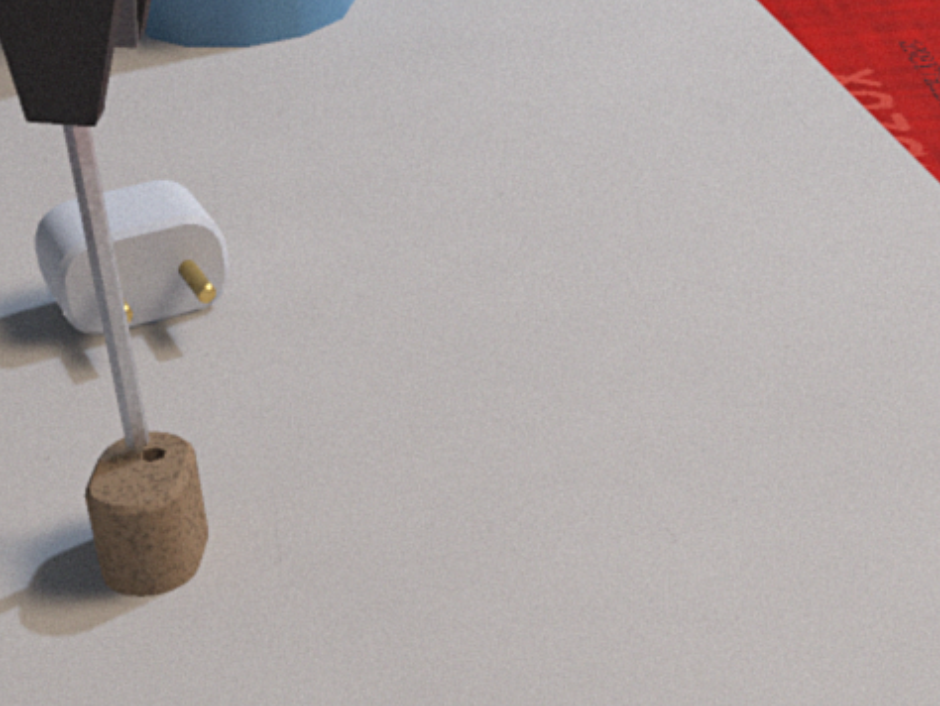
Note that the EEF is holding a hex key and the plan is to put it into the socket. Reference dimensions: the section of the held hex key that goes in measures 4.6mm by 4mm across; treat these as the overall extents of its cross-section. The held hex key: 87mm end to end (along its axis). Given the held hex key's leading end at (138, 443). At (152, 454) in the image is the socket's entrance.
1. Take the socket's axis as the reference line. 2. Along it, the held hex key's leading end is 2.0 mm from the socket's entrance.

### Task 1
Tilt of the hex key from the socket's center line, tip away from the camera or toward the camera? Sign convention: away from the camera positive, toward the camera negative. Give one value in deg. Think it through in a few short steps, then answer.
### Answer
Tip at (138, 443)
50 mm back along its center line: (88, 187)
If it were straight, that would be at (88, 187)
The difference has a component of 0.0 px toward the camera
At about 2.39 px/mm, that's 0.0 / 2.39 = 0.0 mm
Its rear end leans asin(0.0 / 50) = 0° that way
So: 0
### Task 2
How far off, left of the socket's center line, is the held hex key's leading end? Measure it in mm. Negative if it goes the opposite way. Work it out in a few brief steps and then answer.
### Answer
Tip at (138, 443), socket at (152, 454)
Gap along the axis ≈ 2.0 mm
Pushed straight in, it lands at (139, 452)
Its miss has a component of 12.2 px left
Scale that way ≈ 5.51 px/mm
Offset = 12.2 / 5.51 = 2.2 mm
So: 2.2
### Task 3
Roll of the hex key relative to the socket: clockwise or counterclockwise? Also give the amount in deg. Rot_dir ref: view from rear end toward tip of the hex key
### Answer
Can't tell exactly from this view: probably between 4 deg clockwise and 32 deg counterclockwise. A closer look or another angle would help.
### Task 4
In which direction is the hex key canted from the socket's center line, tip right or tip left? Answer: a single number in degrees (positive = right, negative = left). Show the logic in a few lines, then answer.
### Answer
Tip at (138, 443)
50 mm back along its center line: (88, 187)
If it were straight, that would be at (88, 187)
The difference has a component of 0.0 px left
At about 6.07 px/mm, that's 0.0 / 6.07 = 0.0 mm
Its rear end leans asin(0.0 / 50) = 0° that way
So: 0
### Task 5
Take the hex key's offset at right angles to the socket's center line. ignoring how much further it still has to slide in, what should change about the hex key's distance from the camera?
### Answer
make it closer
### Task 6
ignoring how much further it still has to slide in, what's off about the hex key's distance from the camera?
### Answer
it's too far
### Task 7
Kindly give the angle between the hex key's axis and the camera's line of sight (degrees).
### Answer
59 deg
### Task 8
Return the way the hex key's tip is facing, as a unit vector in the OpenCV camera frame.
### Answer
[0.08, 0.80, 0.59]
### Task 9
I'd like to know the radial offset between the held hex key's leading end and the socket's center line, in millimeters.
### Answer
2.7 mm
